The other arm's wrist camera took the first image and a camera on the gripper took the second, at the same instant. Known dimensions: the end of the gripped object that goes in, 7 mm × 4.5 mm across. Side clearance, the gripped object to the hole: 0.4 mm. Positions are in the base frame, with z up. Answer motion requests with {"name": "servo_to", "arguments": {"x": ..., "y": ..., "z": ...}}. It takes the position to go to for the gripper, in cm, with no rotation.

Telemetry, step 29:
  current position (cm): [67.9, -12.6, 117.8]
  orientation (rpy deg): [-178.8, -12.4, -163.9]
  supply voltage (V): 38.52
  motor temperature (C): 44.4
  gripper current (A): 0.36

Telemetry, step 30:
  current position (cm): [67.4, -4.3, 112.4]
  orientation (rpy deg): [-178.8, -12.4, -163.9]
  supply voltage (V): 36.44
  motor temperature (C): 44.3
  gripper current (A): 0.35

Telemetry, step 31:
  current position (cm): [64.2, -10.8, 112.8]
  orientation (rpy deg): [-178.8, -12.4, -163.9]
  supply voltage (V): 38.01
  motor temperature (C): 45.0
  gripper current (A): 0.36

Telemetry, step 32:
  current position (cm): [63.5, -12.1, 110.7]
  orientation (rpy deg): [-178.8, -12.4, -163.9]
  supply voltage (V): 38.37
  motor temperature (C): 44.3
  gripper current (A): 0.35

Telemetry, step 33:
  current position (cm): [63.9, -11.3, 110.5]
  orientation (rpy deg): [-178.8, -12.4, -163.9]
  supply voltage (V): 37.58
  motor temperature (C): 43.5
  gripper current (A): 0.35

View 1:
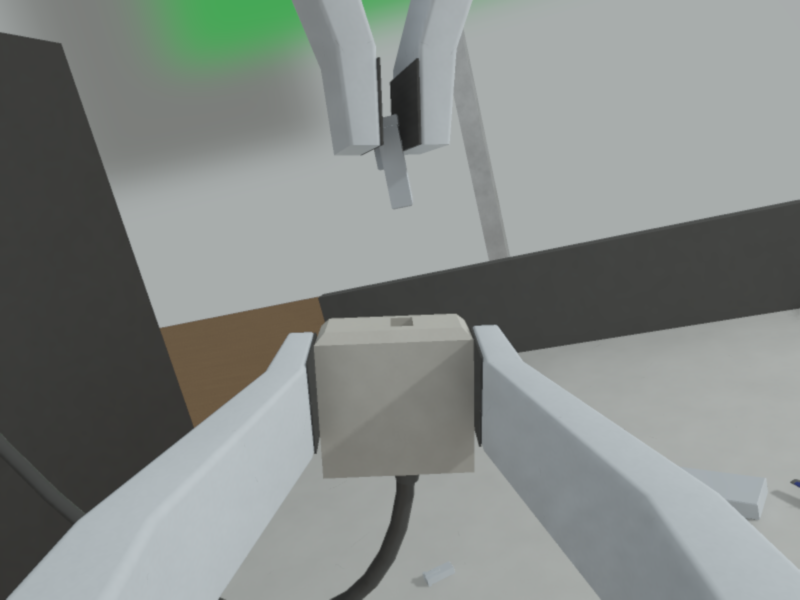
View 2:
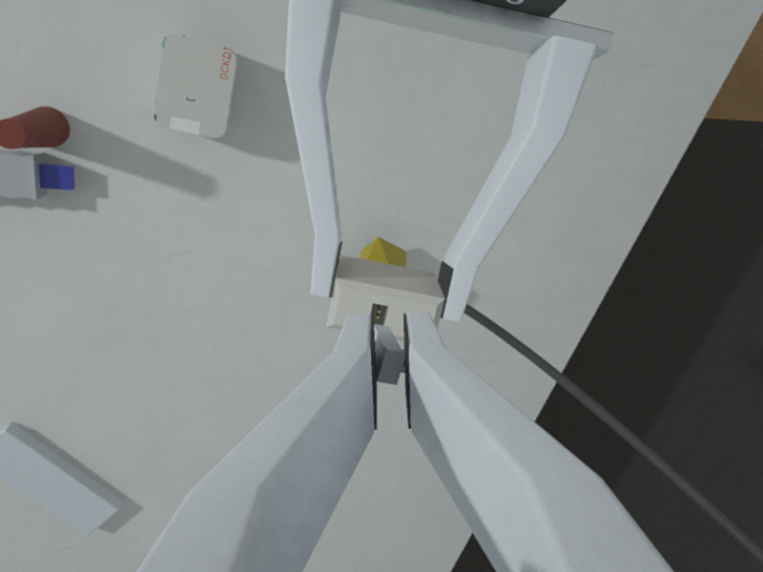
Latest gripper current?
0.35 A
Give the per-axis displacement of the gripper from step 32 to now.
[0.4, 0.8, -0.2]
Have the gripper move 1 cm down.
{"name": "servo_to", "arguments": {"x": 63.9, "y": -11.3, "z": 109.5}}
